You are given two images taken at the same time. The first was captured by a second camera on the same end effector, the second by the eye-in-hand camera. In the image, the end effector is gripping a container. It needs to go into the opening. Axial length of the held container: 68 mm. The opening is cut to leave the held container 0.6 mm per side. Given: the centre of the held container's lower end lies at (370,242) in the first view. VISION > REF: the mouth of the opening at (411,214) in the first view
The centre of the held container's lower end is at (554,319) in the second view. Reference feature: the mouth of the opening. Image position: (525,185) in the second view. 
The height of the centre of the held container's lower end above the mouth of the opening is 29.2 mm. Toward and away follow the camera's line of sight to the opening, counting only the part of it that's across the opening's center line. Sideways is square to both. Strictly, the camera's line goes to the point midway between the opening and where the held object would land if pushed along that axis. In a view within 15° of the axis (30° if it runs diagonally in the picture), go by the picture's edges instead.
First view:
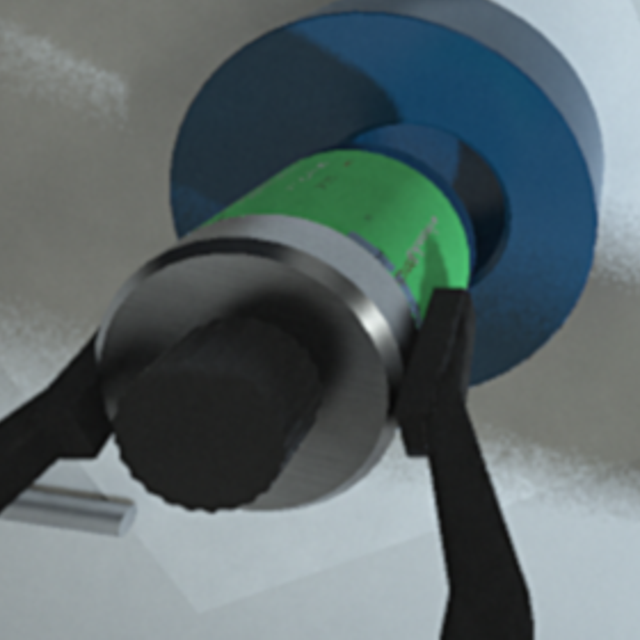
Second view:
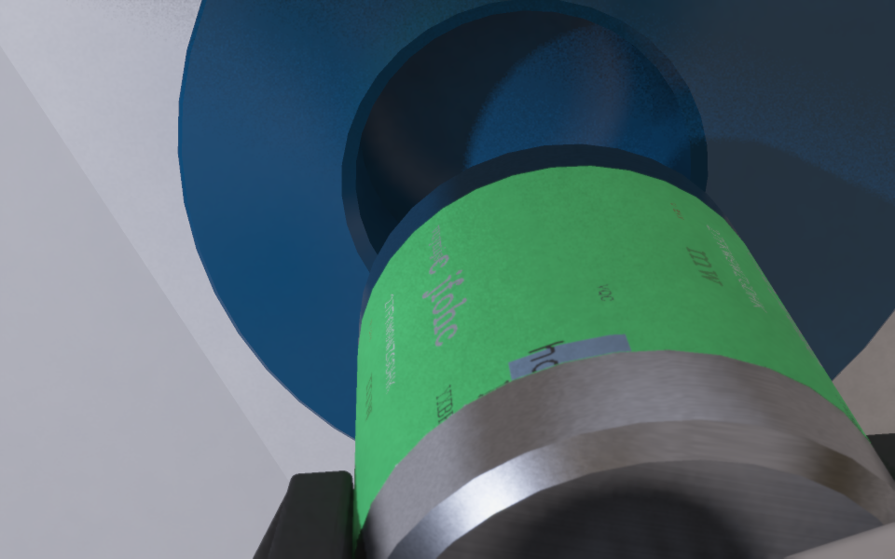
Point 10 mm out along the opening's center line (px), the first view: (400,232)
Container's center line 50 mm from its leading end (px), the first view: (261,367)
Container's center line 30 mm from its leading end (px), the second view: (596,473)
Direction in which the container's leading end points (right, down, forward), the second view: [-0.06, -0.49, 0.87]
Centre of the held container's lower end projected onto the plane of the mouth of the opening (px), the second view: (527,231)
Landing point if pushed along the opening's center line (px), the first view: (408,189)
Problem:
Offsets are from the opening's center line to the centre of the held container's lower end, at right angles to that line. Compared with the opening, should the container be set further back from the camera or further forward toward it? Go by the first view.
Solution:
Further back
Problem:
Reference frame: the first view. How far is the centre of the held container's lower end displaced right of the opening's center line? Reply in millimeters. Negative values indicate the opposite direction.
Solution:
-4.4
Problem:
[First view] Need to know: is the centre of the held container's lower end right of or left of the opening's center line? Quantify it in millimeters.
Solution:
Left, 4.4 mm
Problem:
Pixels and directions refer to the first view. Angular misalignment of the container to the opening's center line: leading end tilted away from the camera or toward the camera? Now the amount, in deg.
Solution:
Away, 4°
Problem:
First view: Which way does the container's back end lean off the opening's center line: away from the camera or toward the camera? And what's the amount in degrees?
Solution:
Toward, 4°
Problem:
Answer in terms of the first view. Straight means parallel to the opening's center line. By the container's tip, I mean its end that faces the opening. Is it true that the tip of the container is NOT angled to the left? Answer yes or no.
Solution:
yes
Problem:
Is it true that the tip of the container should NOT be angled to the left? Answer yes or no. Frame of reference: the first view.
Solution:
no
